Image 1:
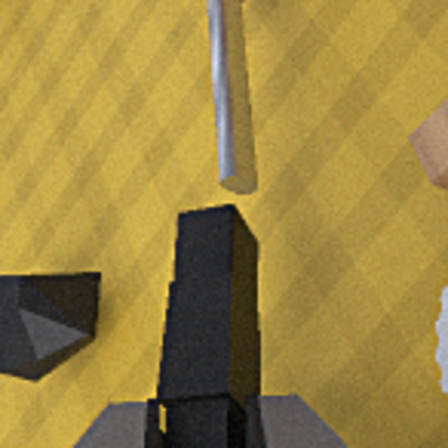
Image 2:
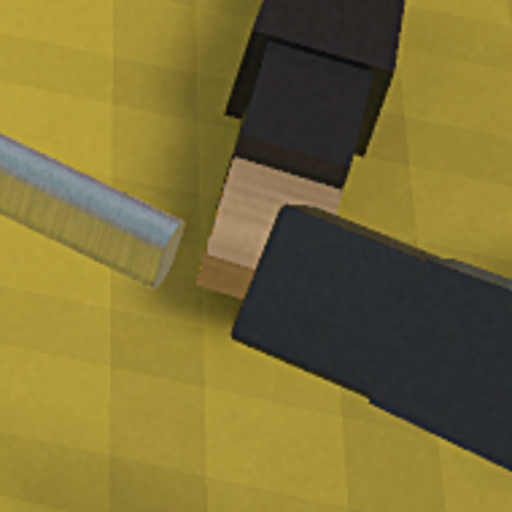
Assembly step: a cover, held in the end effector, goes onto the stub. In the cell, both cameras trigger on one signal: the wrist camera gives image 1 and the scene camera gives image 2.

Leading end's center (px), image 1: (218,227)
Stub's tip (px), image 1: (239,185)
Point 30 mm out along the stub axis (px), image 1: (252,354)
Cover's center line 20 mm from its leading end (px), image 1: (213,341)
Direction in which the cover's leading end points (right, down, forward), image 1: [0.08, -0.83, 0.55]
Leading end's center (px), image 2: (270,271)
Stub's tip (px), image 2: (168,255)
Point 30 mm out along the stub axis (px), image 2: (498,417)
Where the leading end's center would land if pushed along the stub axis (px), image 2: (175,225)
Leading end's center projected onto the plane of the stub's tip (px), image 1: (215,180)
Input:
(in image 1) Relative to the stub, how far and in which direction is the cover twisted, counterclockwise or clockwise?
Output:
It's twisted 29° clockwise.
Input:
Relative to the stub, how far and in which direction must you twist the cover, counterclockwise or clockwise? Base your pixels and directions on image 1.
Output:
Twist it 29° counterclockwise.
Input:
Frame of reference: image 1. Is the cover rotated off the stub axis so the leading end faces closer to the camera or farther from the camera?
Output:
Farther
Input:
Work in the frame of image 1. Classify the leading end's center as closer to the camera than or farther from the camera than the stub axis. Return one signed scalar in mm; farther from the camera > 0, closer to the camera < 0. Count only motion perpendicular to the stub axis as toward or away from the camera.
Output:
-2.0
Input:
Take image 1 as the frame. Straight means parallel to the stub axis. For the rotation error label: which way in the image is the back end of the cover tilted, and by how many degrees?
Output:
Left, 6°
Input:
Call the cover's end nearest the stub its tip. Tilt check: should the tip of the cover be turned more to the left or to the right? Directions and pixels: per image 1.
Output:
left
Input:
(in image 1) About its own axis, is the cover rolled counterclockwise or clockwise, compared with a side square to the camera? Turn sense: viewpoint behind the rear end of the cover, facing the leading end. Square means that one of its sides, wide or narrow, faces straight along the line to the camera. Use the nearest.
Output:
Counterclockwise
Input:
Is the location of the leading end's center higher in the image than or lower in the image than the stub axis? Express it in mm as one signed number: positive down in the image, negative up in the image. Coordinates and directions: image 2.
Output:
-2.7
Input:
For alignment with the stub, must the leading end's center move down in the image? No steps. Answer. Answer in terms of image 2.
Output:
Yes
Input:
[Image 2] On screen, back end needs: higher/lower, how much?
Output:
Lower, 3°
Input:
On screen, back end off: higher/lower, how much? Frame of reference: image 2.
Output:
Higher, 3°
